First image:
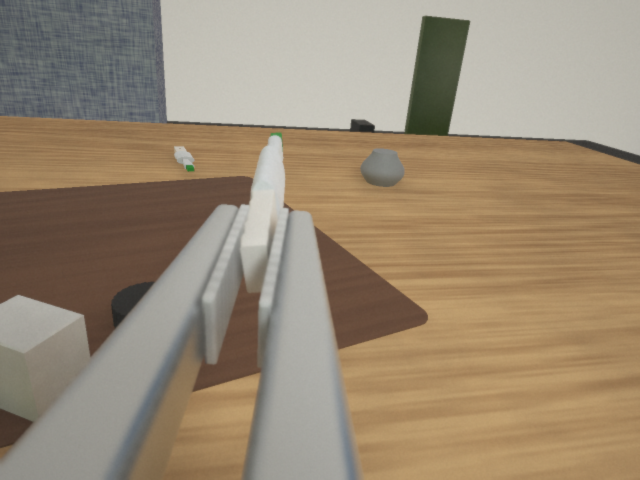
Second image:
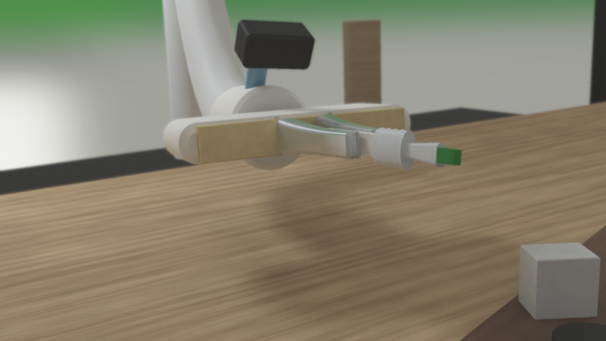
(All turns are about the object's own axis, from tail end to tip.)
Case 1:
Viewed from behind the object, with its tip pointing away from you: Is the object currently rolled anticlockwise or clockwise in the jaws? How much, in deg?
Anticlockwise, 8°
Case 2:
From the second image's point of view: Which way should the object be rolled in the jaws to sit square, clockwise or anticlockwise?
Anticlockwise
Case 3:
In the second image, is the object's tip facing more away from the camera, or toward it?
Toward
